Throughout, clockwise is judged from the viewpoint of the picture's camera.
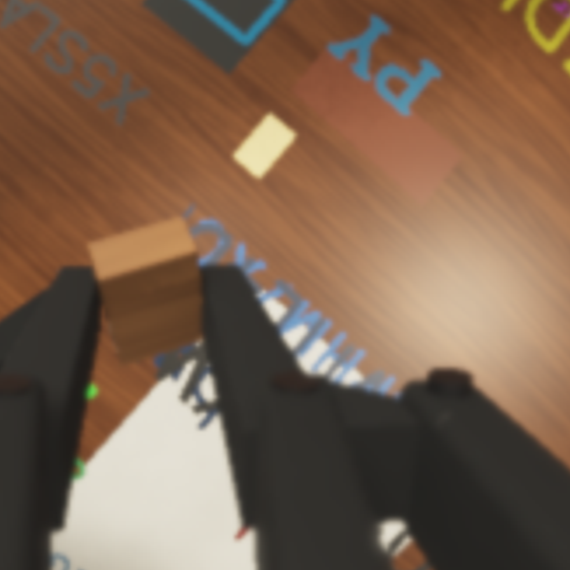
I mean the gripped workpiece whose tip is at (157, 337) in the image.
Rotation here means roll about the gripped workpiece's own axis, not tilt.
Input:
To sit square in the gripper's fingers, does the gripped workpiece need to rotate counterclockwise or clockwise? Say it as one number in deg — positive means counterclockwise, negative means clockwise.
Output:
-16
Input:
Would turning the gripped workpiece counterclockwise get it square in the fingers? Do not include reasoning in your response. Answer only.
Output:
No
